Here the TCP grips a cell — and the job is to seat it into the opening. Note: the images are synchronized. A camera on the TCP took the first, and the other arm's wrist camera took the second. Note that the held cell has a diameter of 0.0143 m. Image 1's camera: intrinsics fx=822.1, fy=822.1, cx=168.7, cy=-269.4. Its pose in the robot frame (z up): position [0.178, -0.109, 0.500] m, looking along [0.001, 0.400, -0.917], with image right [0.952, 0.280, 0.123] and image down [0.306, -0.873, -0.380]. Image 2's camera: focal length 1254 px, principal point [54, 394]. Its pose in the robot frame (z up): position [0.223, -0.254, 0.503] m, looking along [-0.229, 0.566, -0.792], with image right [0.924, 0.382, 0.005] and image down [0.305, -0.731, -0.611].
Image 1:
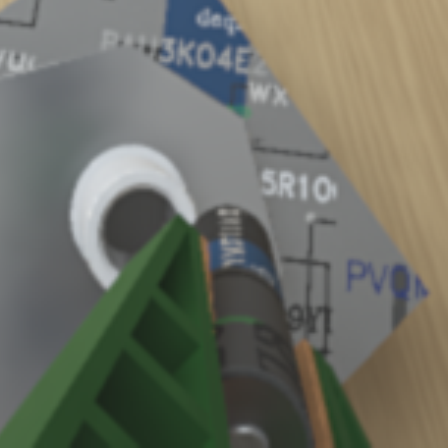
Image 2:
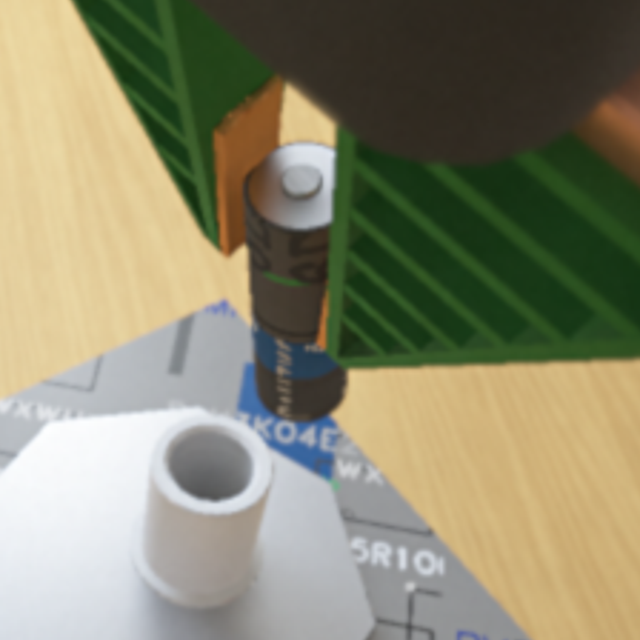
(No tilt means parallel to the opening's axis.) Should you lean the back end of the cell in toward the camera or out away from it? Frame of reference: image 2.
away

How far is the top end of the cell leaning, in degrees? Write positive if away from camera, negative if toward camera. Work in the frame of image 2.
-11°

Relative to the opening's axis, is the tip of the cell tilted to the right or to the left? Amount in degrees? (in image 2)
7° right

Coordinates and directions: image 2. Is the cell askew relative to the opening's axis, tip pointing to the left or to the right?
Right
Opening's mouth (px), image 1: [142, 234]
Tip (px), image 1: [227, 253]
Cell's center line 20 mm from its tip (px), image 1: [232, 311]
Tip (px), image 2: [301, 383]
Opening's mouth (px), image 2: [211, 462]
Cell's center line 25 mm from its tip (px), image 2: [301, 296]
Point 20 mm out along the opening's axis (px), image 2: [225, 391]
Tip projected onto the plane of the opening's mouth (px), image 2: [279, 466]
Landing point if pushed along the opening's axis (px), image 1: [204, 228]

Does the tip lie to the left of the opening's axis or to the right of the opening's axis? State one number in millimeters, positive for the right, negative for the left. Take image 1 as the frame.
11.5
